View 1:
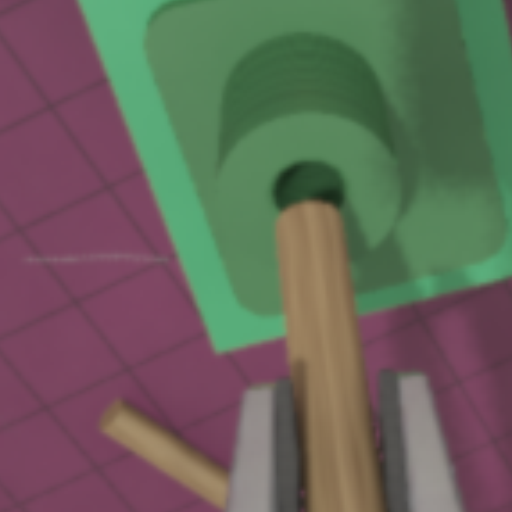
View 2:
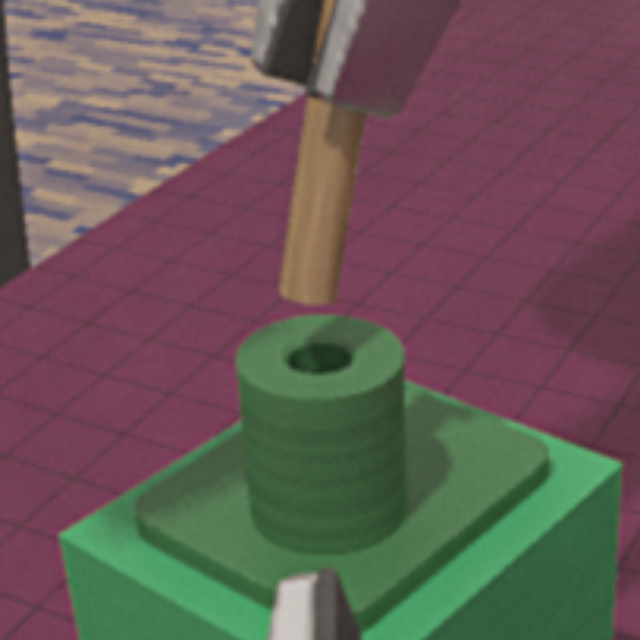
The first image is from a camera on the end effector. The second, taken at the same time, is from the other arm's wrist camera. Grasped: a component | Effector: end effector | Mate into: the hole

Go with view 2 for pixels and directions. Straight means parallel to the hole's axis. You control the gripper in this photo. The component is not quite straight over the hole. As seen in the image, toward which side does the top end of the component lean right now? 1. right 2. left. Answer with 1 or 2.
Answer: 1

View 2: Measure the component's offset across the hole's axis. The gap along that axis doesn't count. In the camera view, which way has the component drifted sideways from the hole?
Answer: To the left

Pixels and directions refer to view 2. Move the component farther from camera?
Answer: Yes

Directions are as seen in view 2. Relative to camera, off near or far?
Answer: Near

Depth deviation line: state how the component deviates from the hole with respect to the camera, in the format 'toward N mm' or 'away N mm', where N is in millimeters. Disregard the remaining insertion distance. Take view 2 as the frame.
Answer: toward 1.1 mm

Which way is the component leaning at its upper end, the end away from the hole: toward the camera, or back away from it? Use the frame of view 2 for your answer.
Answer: Back away from it

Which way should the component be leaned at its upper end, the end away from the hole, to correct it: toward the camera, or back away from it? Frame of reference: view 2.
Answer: Toward the camera
